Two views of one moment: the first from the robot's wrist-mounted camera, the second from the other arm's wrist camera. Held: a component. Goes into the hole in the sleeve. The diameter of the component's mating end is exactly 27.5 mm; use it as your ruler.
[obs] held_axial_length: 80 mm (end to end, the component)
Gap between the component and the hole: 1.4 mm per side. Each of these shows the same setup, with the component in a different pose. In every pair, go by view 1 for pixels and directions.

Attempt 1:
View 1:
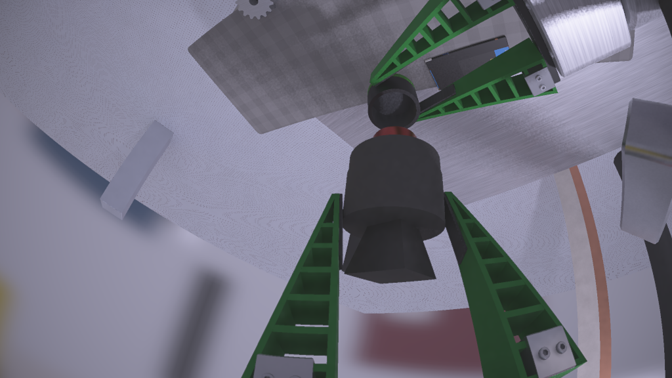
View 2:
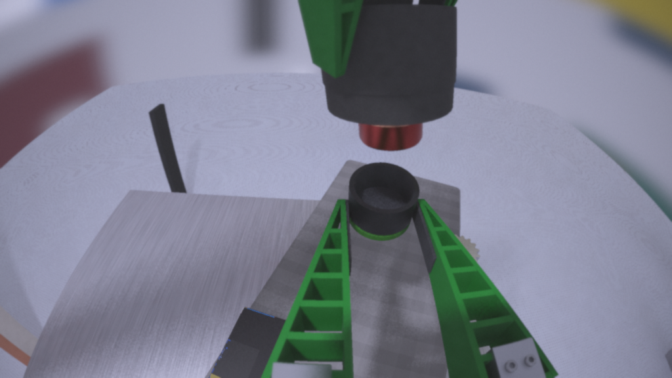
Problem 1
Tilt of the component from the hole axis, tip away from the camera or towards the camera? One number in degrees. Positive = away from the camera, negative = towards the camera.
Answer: -11.1
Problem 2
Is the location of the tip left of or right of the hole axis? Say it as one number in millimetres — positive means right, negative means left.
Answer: -2
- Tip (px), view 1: (394, 140)
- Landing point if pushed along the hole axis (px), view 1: (391, 113)
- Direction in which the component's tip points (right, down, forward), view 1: [0.12, -0.88, 0.45]
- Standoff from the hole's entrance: 28 mm

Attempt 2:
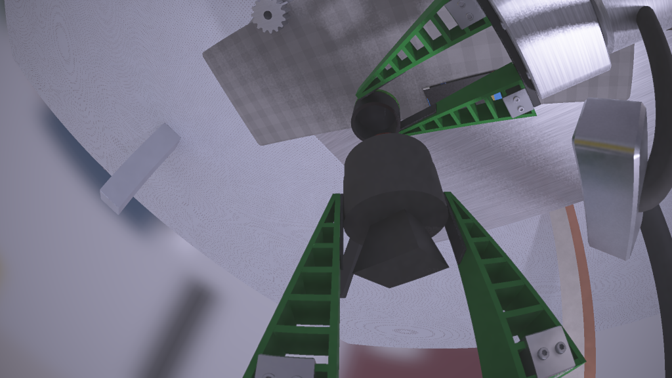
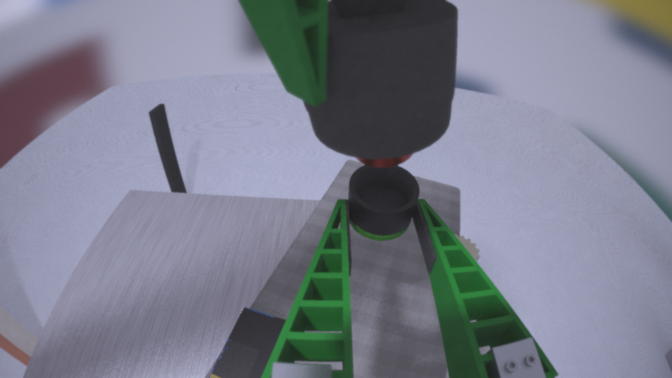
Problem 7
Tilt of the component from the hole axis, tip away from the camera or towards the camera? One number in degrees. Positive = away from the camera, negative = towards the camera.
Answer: -6.0
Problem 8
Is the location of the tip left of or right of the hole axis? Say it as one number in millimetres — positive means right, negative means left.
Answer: +8
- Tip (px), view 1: (385, 149)
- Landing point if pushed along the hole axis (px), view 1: (386, 125)
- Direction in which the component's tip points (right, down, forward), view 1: [0.01, -0.77, 0.64]
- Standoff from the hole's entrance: 29 mm

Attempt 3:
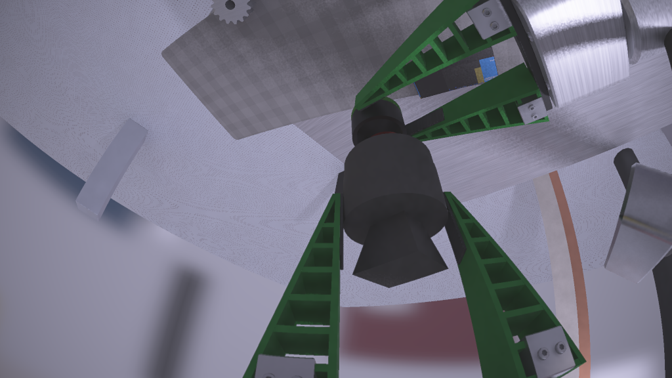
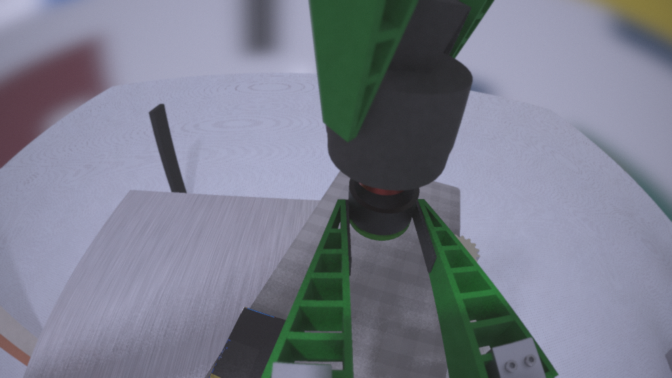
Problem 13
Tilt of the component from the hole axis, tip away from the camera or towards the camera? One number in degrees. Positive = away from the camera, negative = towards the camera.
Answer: 0.0
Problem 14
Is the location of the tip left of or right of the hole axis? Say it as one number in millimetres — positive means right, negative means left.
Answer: +3
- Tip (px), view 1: (385, 147)
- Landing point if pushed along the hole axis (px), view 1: (383, 137)
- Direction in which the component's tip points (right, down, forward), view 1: [0.01, -0.79, 0.61]
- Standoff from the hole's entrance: 9 mm

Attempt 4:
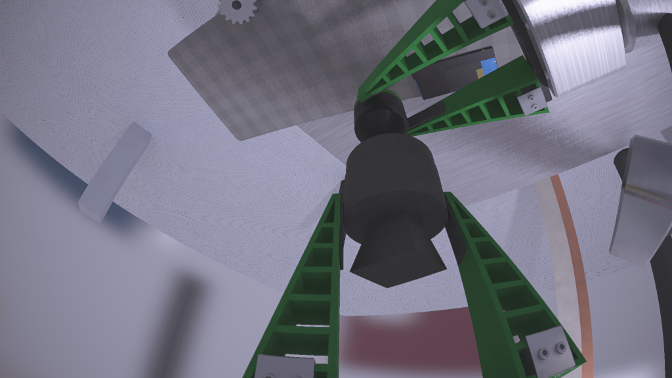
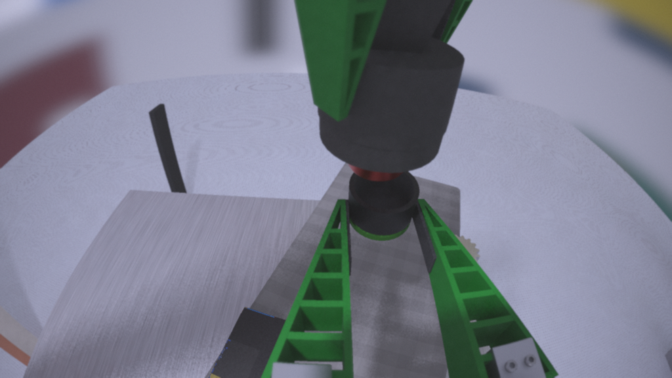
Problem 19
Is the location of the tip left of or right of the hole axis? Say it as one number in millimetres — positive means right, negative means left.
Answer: +2
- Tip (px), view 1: (388, 149)
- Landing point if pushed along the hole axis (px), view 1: (385, 134)
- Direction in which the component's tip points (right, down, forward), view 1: [0.05, -0.77, 0.64]
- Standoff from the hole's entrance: 14 mm

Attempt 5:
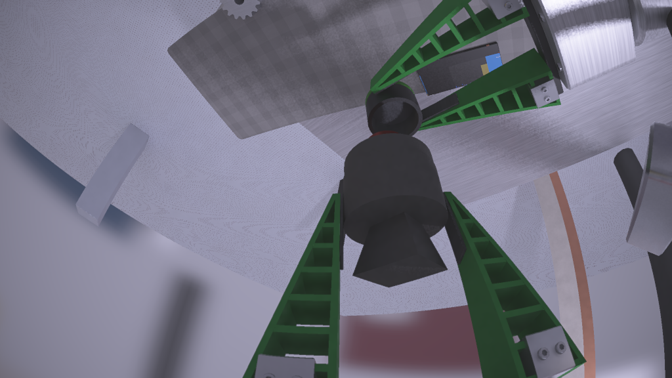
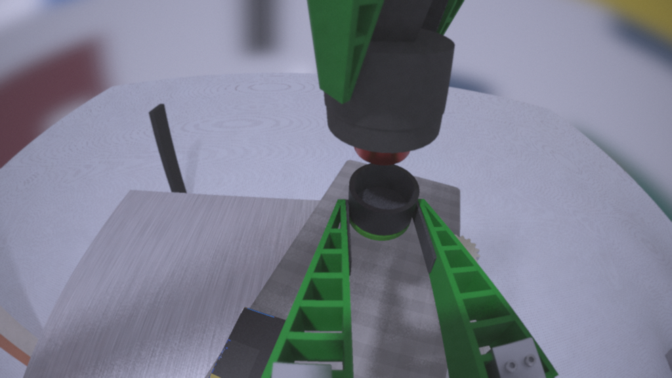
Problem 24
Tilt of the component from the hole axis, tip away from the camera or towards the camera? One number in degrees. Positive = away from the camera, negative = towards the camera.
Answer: -3.5
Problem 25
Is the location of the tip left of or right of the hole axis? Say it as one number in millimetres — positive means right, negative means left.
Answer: -9
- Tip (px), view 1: (385, 146)
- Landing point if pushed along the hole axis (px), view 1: (383, 131)
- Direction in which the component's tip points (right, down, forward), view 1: [0.01, -0.81, 0.59]
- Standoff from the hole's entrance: 14 mm
